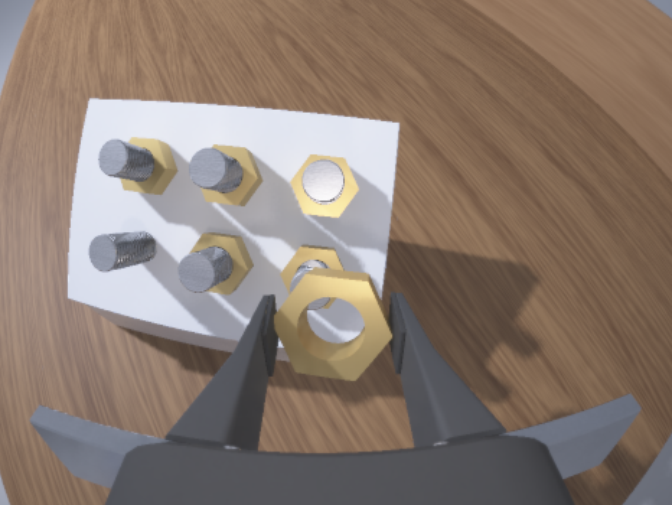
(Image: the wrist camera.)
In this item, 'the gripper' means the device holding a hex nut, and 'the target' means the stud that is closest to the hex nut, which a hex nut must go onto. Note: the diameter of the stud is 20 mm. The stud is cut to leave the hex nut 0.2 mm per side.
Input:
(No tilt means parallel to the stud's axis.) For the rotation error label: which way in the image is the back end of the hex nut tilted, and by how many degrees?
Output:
Left, 6.7°
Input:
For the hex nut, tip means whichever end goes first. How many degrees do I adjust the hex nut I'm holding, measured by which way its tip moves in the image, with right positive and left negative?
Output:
-6.7°
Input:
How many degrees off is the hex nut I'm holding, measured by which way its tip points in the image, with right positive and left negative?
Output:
6.7°
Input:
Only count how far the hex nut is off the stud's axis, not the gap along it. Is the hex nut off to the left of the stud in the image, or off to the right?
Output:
It's off to the right.
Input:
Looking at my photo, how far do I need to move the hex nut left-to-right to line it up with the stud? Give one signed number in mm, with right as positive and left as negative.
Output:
-10.9 mm
